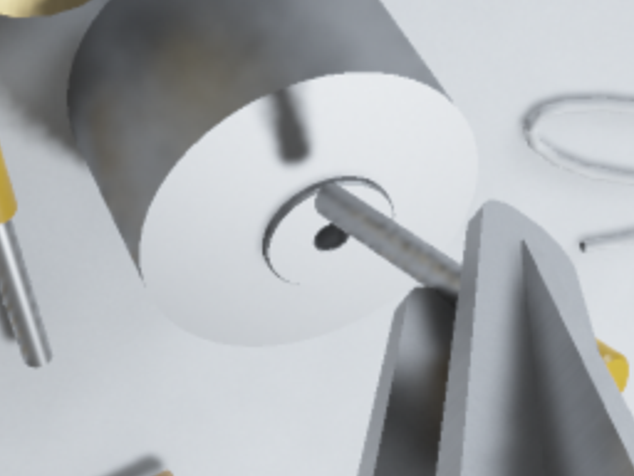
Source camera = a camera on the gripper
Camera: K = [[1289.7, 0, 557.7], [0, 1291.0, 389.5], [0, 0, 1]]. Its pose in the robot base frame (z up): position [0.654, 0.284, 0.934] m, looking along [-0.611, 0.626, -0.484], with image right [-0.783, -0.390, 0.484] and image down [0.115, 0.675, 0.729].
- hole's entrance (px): (332, 236)
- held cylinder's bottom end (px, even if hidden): (327, 198)
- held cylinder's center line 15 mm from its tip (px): (401, 248)
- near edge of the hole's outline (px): (325, 226)
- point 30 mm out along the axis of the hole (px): (433, 406)
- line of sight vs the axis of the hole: 50 degrees
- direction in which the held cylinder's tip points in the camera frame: [-0.67, -0.46, 0.58]
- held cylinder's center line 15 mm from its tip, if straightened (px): (379, 283)
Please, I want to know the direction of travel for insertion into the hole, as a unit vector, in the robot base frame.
[0.00, 0.00, -1.00]
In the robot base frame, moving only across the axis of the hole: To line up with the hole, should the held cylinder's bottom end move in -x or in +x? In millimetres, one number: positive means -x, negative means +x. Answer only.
6
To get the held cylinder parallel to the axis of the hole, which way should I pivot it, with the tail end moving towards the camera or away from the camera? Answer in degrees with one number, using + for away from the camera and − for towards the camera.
10
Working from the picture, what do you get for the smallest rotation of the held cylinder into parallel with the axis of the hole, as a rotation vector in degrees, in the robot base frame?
[-18, 7, 0]
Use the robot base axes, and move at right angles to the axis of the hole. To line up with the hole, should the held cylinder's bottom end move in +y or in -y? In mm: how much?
10 mm +y
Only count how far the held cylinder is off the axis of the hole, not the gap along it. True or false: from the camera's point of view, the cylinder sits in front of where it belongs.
True
